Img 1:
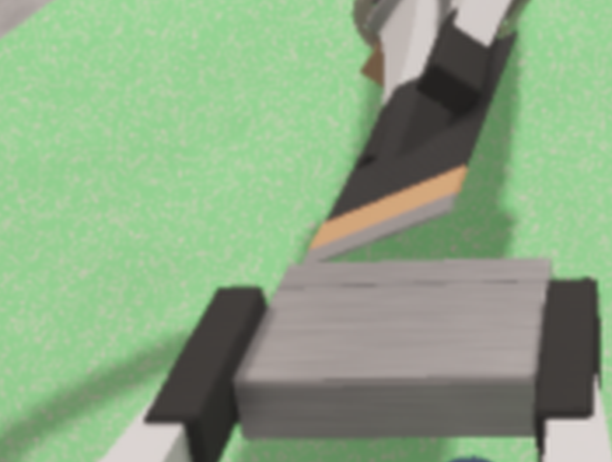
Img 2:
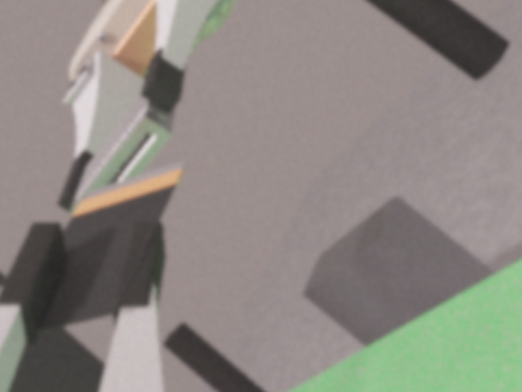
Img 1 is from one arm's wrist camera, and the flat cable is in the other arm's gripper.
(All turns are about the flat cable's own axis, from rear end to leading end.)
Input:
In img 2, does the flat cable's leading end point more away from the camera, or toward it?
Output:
Away
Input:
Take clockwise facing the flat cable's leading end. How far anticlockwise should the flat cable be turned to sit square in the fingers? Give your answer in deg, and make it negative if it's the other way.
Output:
+24.4
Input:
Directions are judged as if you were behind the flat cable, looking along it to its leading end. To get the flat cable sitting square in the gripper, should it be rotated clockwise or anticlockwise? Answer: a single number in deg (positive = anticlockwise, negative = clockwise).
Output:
-24.4
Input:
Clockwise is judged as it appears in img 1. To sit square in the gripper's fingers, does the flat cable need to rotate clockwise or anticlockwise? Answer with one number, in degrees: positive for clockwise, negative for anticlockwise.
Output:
-24.4
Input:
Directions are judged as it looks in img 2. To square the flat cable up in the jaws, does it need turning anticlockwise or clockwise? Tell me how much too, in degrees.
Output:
Clockwise, 24.4°
